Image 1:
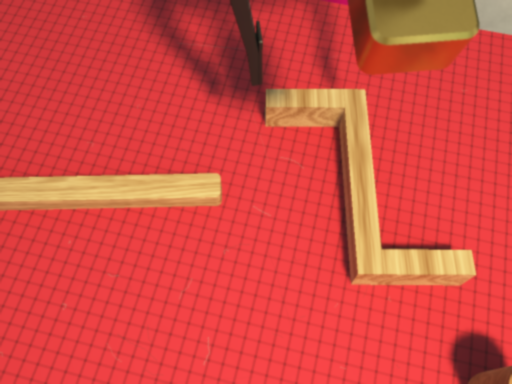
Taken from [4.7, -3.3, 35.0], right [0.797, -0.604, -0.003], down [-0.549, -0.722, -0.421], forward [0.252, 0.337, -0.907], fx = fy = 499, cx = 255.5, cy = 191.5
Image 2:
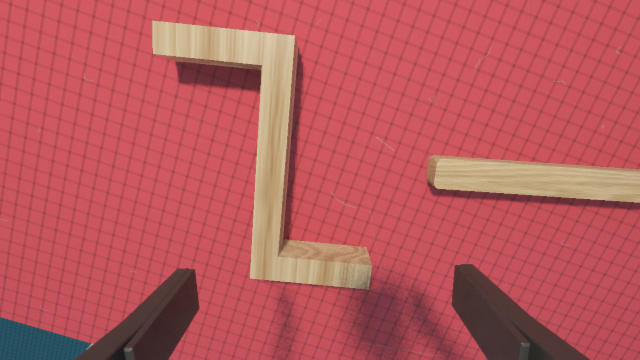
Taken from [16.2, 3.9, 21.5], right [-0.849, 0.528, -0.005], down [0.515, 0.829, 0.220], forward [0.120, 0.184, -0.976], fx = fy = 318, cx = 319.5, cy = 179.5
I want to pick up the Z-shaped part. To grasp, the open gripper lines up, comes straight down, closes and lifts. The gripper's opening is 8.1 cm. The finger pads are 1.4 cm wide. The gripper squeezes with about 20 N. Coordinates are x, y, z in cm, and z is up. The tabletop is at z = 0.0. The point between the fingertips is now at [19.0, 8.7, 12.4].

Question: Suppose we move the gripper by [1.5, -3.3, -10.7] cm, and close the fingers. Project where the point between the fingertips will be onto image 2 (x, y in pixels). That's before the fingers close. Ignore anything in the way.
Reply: [275, 166]

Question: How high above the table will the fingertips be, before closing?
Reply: 1.7 cm

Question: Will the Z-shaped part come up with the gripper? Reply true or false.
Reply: true
